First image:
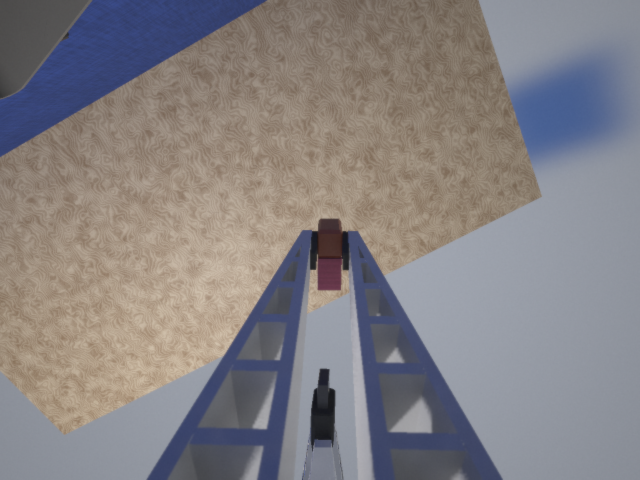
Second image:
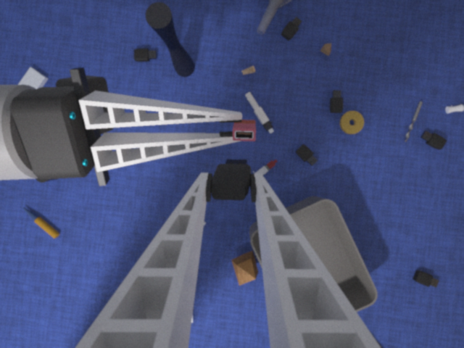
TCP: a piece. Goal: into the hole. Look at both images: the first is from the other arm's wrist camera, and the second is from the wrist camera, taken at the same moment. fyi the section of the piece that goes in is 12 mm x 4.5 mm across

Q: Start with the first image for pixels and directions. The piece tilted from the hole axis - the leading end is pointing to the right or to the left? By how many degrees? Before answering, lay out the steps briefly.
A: Leading end at [323, 376]
30 mm back along its center line: [323, 433]
If it were straight, that would be at [323, 429]
The difference has a component of 0.1 px to the left
At about 2.19 px/mm, that's 0.1 / 2.19 = 0.0 mm
Its tail end leans asin(0.0 / 30) = 0° that way
Final answer: 0 degrees
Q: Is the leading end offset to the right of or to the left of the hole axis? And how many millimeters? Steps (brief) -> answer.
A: Leading end at [323, 376], hole at [329, 281]
Gap along the axis ≈ 44.1 mm
Pushed straight in, it lands at [324, 284]
Its miss has a component of 4.4 px to the left
Scale that way ≈ 2.52 px/mm
Offset = 4.4 / 2.52 = 1.7 mm
Final answer: left, 1.7 mm
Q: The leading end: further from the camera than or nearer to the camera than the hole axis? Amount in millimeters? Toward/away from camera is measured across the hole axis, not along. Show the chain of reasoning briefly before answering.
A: The first image: leading end at [323, 376], hole at [329, 281]
The second image: leading end at [236, 162], hole at [244, 134]
Let g be the gap along the axis, d the offset away from the first image's camera, and s the offset to the right in the first image
s ≈ -1.7 mm
In the first image it looks 41.1 mm out along the axis: 0.9 g - 0.43 d = 41.1
In the second image it looks -3.1 mm across the axis (right is positive): 1.0 d - 0.04 s = -3.1
Solving: g = 44.2 mm, d = -3.2 mm
Final answer: nearer, 3.2 mm
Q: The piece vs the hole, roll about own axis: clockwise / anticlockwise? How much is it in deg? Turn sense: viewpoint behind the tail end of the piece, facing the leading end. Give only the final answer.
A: anticlockwise, 4 degrees
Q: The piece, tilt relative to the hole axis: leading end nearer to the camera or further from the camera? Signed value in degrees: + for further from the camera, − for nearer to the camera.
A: 5
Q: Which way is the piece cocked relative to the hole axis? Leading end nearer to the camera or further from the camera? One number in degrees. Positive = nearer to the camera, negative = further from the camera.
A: -5
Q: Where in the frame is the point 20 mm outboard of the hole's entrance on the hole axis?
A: [328, 324]
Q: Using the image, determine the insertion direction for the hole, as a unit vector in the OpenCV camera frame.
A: [0.01, -0.94, -0.34]
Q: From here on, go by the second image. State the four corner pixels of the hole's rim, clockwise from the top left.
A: [235, 131], [252, 132], [252, 138], [235, 137]
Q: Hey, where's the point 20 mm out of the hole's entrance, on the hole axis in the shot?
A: [243, 145]
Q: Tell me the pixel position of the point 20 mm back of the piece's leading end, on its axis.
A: [232, 178]
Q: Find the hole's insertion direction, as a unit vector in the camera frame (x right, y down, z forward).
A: [0.05, -0.46, 0.89]
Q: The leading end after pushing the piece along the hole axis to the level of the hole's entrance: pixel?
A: [239, 137]
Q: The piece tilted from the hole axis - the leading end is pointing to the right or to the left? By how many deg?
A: right, 5 degrees
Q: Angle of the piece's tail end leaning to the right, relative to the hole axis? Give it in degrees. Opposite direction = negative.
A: -5
